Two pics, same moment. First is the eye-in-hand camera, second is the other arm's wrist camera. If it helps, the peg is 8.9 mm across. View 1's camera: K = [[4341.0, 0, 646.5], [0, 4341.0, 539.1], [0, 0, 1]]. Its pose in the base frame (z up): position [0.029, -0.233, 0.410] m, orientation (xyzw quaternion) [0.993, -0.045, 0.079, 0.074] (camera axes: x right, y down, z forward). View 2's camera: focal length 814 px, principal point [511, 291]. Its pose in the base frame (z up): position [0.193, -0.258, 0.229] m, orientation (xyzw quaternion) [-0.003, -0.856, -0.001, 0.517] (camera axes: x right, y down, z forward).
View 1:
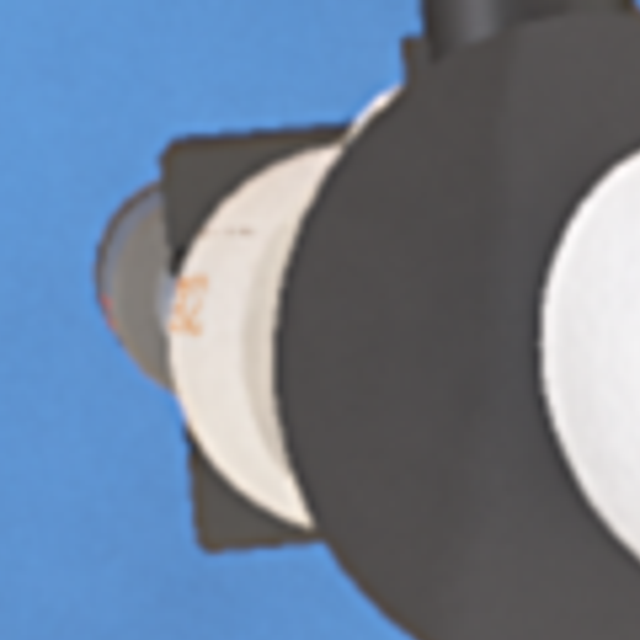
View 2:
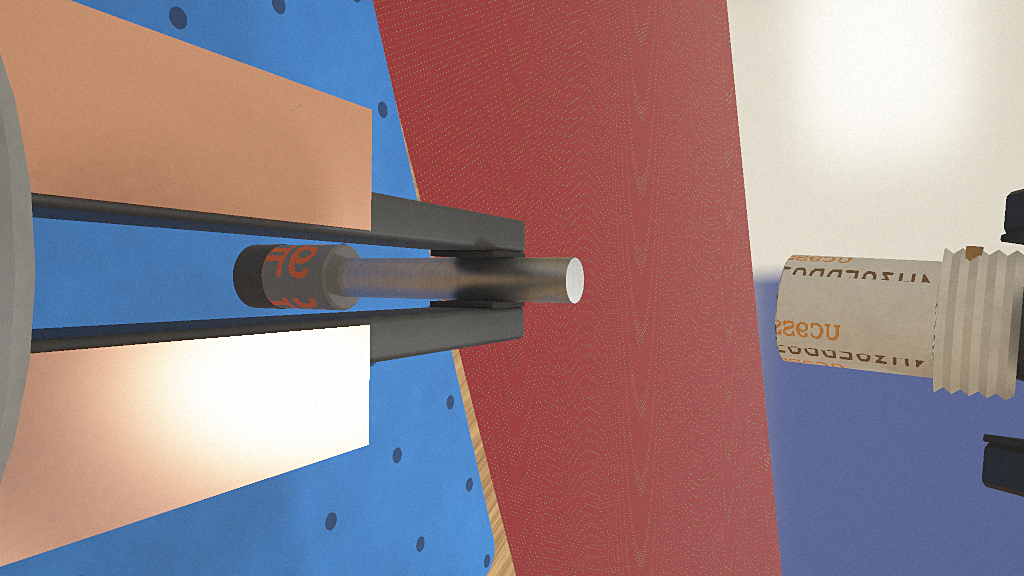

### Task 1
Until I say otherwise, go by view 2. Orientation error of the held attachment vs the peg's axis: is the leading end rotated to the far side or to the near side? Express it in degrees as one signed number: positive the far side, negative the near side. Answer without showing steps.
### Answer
5
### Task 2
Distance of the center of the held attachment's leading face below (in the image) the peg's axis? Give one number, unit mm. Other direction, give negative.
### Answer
4.2
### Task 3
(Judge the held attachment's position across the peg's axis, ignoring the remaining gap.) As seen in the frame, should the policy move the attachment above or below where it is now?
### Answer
Above
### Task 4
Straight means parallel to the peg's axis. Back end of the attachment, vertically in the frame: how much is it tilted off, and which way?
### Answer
3°, down
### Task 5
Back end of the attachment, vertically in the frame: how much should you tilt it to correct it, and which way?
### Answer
3°, up
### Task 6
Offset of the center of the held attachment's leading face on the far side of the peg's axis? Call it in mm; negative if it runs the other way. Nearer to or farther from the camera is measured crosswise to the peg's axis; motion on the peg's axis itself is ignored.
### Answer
-0.7
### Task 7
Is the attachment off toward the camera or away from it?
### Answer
toward
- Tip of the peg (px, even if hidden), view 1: [286, 361]
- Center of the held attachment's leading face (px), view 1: [362, 339]
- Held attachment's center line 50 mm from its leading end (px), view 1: [602, 359]
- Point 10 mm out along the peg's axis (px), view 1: [301, 376]
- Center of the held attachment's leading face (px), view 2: [789, 307]
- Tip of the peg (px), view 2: [575, 280]
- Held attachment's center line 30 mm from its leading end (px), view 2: [991, 324]
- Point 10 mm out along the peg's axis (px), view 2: [623, 281]
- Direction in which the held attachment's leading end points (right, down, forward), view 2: [-0.84, -0.07, 0.53]
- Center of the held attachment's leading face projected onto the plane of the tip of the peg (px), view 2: [573, 302]
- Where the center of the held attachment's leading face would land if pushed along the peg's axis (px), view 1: [292, 286]
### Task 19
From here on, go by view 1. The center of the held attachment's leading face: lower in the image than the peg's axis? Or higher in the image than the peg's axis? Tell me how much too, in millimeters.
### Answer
Higher, 4.2 mm
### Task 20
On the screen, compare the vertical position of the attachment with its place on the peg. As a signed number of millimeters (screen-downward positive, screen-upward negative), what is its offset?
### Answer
-4.2 mm
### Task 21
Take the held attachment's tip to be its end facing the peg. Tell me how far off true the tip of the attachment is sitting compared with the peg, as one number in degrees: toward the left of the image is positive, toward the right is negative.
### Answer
4°
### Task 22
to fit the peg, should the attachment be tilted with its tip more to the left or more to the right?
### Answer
right
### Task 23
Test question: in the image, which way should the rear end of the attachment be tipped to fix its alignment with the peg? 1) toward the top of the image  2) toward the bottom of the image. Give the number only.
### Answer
2
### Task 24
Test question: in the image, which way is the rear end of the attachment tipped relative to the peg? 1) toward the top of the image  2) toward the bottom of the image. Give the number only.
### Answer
1
